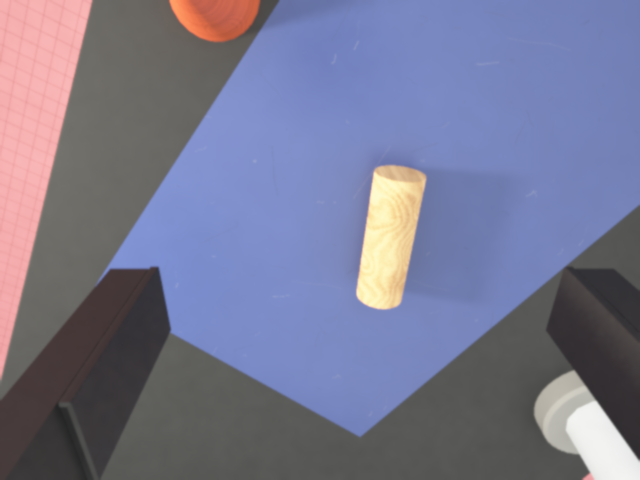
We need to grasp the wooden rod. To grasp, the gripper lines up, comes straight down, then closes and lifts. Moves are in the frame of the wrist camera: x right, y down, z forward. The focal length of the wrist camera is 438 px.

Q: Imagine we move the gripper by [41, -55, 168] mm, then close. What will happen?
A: It's held firmly, and lifts cleanly.
